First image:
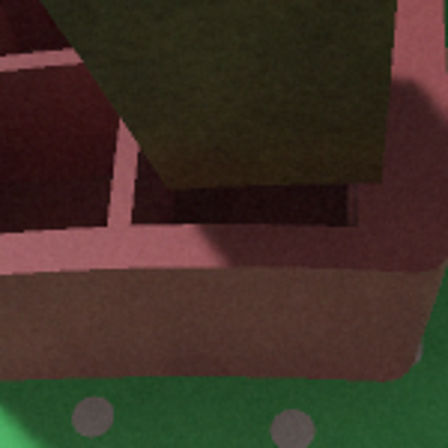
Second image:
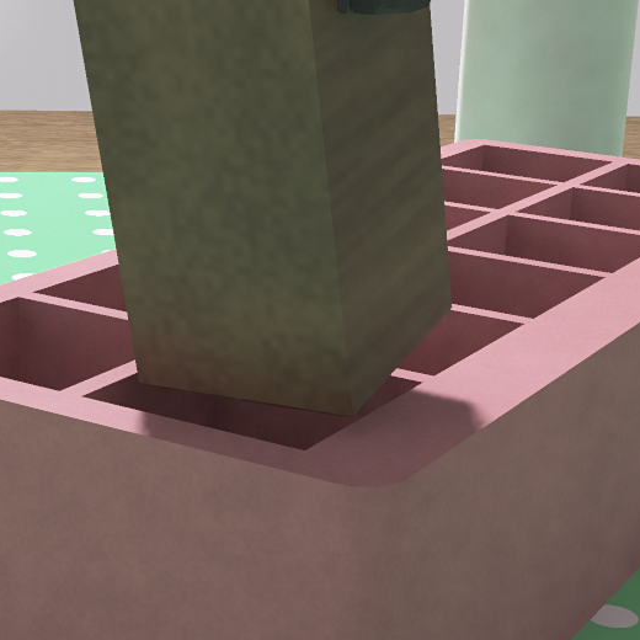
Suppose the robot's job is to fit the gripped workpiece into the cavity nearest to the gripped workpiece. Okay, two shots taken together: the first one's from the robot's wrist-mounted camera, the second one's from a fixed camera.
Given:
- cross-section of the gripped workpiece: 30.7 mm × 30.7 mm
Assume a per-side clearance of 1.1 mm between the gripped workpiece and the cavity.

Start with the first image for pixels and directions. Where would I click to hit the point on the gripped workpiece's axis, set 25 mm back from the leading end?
[256, 18]

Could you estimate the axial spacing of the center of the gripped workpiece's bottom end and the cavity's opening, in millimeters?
5.2 mm

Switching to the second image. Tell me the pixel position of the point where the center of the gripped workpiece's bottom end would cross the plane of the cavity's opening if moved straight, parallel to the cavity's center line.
[297, 386]

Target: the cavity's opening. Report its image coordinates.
[256, 389]

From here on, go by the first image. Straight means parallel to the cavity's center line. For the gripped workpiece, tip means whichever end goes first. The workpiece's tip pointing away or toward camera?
away

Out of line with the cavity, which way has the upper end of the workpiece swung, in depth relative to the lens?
Toward the lens

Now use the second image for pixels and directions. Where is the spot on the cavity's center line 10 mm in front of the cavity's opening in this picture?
[259, 316]

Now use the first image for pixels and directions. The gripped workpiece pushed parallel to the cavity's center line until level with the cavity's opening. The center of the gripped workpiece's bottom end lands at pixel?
[274, 114]

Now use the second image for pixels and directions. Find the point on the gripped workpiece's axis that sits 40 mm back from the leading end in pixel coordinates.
[263, 56]

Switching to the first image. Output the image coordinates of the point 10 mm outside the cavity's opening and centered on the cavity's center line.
[244, 97]

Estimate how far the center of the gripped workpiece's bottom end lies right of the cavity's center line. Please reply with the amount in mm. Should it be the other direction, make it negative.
+4.2

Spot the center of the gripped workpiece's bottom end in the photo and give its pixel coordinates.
[273, 94]

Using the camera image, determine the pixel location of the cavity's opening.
[248, 134]

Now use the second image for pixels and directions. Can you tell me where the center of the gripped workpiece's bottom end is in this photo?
[299, 349]

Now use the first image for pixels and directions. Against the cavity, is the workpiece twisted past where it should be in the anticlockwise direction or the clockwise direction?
anticlockwise

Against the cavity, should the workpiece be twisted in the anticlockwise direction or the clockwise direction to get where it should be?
clockwise

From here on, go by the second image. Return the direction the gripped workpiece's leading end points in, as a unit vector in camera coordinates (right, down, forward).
[0.13, 0.88, 0.46]

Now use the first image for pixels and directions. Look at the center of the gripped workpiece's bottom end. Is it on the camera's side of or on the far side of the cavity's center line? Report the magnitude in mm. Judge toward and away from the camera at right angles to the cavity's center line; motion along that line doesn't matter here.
far side, 3.8 mm

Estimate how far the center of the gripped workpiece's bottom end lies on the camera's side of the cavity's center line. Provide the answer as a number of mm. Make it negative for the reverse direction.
-3.8

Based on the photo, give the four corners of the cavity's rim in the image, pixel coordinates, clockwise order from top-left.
[149, 58], [358, 58], [357, 227], [130, 226]

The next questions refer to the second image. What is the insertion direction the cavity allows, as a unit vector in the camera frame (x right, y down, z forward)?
[-0.04, 0.95, 0.30]

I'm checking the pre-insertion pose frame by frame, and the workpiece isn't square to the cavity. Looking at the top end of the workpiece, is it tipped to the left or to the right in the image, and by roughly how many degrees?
To the left, about 8.9°
